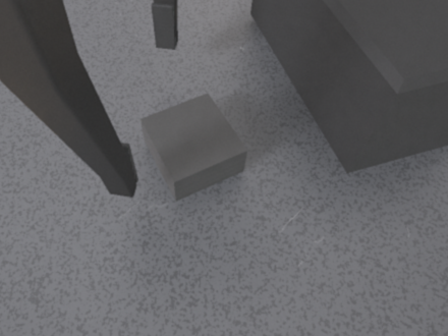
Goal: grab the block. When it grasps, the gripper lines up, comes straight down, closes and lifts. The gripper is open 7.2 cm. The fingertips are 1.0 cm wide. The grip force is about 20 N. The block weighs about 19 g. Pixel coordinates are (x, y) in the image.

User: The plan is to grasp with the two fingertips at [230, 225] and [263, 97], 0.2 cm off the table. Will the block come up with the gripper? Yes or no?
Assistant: No
